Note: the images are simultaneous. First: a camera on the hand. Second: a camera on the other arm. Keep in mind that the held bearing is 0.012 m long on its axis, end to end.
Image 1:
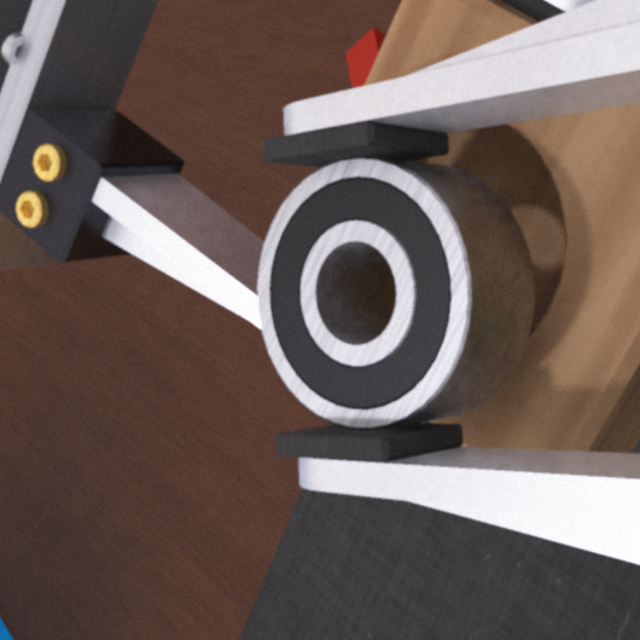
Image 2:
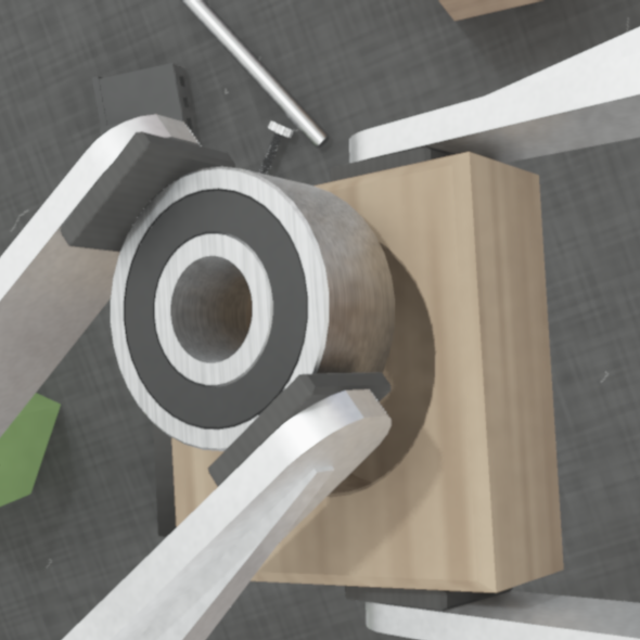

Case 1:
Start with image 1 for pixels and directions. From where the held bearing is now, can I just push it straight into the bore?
No. Tilt the held bearing's back end 3 degrees down in the image and 2 degrees toward the camera, pivoting on its leading end. Move the held bearing 0.59 cm up in the image and 0.14 cm toward the camera. Then push it straight in.
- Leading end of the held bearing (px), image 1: (423, 291)
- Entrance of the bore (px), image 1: (445, 237)
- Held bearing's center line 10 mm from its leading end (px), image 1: (369, 292)
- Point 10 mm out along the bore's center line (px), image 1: (396, 240)
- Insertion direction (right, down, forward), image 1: [0.61, -0.05, 0.79]
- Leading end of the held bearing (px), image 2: (284, 313)
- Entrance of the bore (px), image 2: (323, 362)
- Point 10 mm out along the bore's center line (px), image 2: (263, 361)
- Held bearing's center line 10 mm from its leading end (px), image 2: (226, 310)
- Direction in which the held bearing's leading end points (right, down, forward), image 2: [0.51, -0.03, 0.86]
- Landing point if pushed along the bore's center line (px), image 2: (304, 315)
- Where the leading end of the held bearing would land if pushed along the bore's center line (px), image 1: (439, 289)

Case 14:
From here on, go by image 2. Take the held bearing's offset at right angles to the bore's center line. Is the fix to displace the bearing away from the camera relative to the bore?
No

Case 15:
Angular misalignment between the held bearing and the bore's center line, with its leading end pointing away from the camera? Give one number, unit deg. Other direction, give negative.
4

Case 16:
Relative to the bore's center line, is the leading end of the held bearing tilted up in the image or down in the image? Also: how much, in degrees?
Up, 1 degree
